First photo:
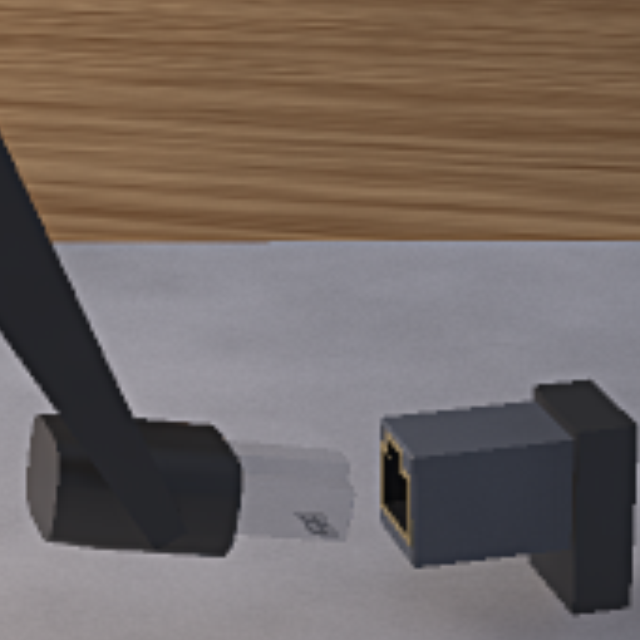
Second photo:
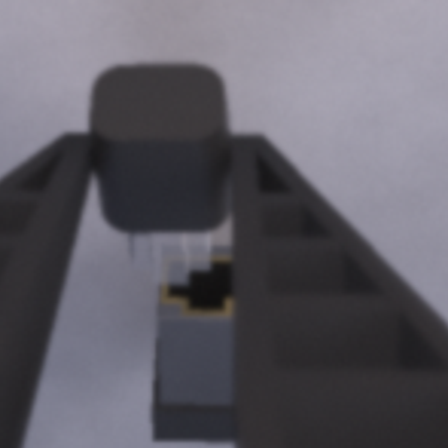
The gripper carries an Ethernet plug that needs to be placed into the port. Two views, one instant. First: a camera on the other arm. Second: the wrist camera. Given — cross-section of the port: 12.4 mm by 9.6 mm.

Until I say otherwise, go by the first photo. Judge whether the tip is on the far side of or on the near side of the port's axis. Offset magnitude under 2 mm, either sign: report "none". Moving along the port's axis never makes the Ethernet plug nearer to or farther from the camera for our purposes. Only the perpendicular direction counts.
Near side

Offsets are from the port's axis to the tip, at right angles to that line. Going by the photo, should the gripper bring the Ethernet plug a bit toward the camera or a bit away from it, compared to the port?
A bit away from the camera, 5.6 mm.

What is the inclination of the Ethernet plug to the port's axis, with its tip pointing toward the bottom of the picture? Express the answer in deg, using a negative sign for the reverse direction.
10

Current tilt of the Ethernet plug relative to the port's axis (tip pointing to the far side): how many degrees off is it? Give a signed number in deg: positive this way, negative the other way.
5

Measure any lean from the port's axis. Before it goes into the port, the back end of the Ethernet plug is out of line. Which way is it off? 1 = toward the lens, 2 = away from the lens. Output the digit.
1
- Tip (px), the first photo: [338, 500]
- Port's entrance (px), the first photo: [395, 492]
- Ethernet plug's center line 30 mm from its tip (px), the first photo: [100, 481]
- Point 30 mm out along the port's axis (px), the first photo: [162, 520]
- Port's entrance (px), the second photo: [207, 279]
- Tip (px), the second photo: [172, 250]
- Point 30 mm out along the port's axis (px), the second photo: [205, 136]
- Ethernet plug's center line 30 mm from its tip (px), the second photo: [160, 133]
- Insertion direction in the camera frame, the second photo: [0.01, 0.84, 0.54]
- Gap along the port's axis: 8.7 mm
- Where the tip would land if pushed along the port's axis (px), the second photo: [173, 289]
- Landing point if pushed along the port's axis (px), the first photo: [406, 492]
